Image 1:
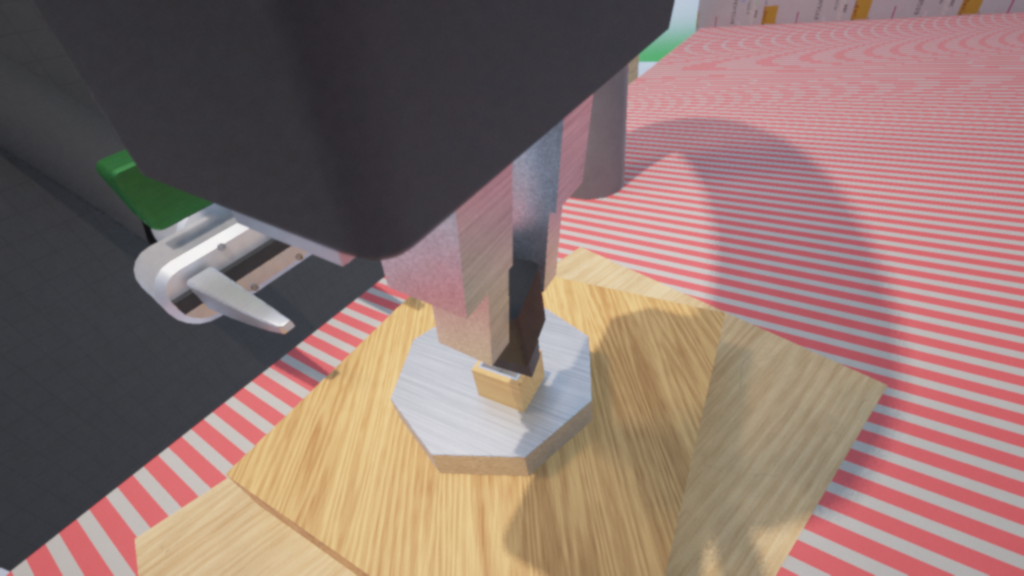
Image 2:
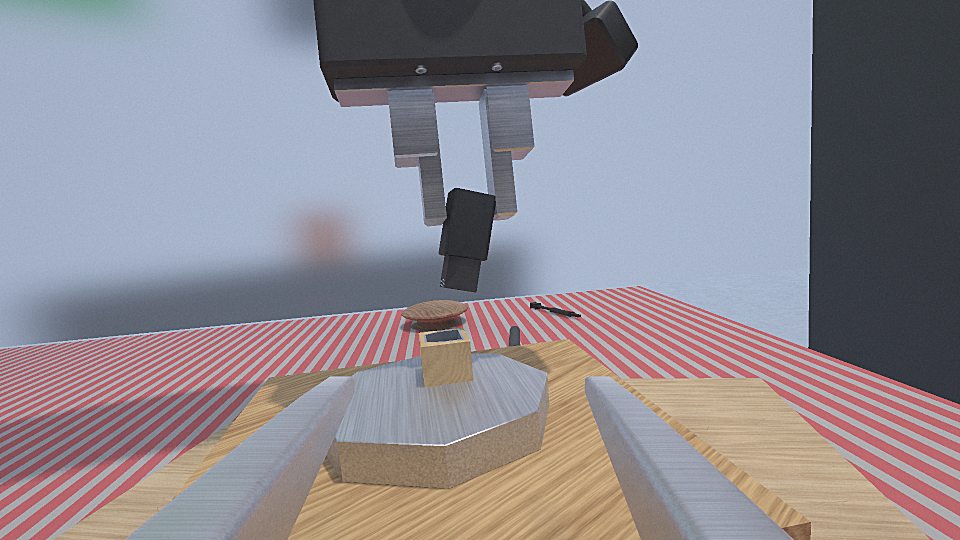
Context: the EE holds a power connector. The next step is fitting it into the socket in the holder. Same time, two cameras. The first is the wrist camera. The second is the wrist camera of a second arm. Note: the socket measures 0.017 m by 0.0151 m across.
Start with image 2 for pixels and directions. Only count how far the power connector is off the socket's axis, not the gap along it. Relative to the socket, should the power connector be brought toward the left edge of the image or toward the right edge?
It should be brought toward the left edge.

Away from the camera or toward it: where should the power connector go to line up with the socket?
Toward it

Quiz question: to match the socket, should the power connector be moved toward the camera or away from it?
Toward it

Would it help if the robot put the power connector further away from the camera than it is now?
No

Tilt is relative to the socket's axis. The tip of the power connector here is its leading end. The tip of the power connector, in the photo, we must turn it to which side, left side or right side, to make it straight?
right

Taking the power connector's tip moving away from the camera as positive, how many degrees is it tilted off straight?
-9°
